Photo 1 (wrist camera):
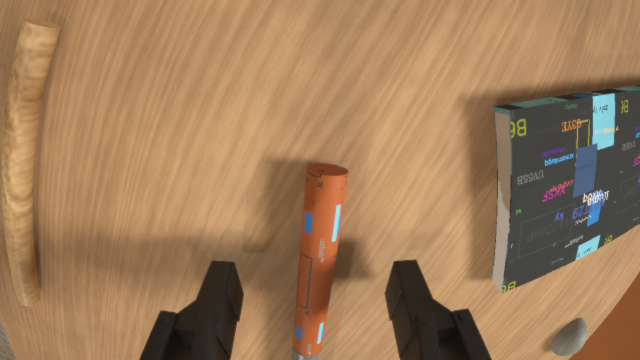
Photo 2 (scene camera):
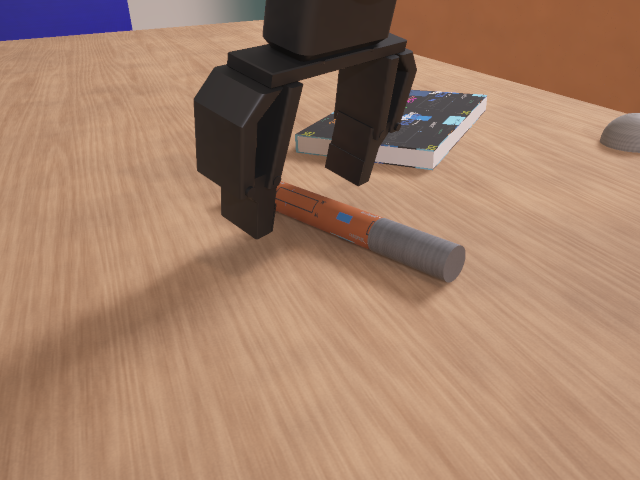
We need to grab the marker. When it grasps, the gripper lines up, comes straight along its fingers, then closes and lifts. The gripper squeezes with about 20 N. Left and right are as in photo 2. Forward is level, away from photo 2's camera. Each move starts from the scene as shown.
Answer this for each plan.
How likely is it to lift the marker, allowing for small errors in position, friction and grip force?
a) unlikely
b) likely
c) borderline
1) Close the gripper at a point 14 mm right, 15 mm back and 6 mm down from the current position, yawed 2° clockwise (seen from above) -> b
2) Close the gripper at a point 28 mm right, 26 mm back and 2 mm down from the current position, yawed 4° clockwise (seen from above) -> b
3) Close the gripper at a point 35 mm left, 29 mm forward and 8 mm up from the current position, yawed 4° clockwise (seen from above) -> a
